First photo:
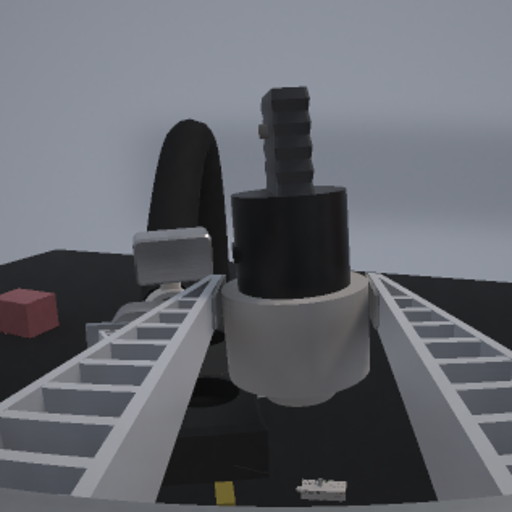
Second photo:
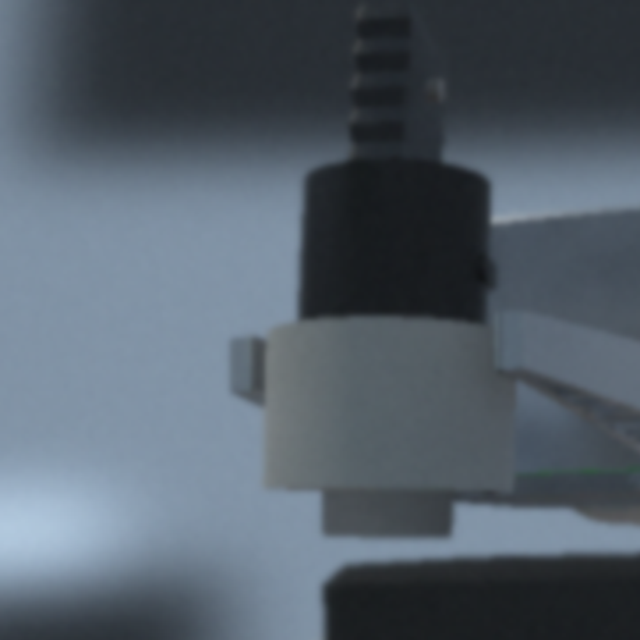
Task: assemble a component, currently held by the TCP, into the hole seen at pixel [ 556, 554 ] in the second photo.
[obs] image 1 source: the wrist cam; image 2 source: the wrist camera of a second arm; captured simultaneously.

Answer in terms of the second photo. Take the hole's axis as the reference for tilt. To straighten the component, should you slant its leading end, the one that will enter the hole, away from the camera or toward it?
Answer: toward
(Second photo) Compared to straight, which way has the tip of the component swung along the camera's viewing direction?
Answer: Away from the camera
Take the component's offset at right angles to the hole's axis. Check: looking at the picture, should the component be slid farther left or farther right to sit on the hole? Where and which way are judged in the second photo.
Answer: Farther right
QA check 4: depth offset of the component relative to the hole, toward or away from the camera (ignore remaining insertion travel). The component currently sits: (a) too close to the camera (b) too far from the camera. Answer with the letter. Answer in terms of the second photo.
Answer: b
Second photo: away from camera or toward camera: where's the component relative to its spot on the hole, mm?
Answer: away from camera, 15.3 mm
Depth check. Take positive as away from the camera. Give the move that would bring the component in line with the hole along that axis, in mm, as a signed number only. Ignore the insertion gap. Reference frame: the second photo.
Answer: -15.3
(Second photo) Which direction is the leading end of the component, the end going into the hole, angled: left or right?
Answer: left
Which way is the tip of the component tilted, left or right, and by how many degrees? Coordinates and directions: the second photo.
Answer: Left, 3 degrees
